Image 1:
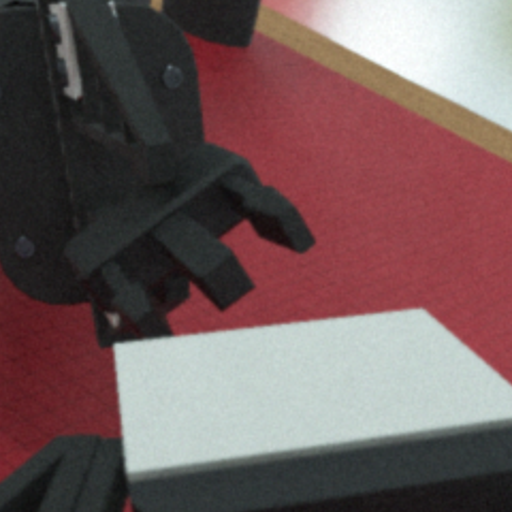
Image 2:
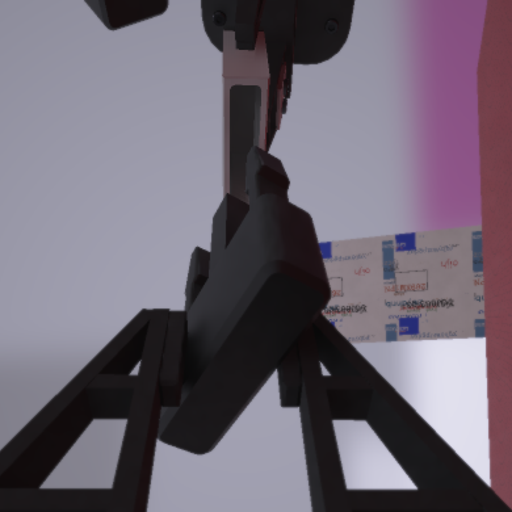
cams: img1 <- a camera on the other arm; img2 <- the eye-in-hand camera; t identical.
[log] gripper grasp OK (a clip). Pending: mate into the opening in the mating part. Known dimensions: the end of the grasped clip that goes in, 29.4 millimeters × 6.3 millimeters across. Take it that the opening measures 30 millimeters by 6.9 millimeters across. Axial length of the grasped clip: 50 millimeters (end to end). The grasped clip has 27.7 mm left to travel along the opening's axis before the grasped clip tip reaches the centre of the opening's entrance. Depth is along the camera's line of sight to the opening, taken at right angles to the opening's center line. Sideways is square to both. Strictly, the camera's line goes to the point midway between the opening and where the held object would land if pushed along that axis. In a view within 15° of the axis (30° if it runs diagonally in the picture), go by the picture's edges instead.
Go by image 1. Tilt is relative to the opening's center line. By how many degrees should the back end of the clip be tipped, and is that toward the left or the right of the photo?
7°, toward the right.
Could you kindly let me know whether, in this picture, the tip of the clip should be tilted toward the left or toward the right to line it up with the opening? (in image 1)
The tip should be tilted toward the left.
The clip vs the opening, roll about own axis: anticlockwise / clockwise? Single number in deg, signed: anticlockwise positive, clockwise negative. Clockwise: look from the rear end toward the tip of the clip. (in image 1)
-28
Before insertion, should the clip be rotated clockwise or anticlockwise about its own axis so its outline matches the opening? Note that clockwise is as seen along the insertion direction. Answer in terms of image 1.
Anticlockwise
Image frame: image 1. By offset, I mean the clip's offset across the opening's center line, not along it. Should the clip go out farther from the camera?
Yes
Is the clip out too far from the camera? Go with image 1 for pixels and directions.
No
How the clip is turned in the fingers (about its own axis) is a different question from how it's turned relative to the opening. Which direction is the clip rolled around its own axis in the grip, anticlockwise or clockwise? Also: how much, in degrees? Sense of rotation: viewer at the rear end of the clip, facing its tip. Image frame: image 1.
Clockwise, 28 degrees
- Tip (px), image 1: (227, 282)
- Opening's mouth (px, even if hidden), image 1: (276, 369)
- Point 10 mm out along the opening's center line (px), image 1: (260, 341)
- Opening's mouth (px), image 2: (244, 151)
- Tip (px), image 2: (233, 211)
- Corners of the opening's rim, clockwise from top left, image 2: (229, 84), (261, 85), (256, 208), (229, 207)
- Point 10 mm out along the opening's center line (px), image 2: (245, 172)
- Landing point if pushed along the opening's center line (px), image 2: (233, 146)
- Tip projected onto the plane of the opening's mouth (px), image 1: (263, 348)
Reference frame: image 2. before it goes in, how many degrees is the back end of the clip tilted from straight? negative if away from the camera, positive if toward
+8°
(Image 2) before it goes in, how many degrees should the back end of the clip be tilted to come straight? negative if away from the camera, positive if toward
-8°
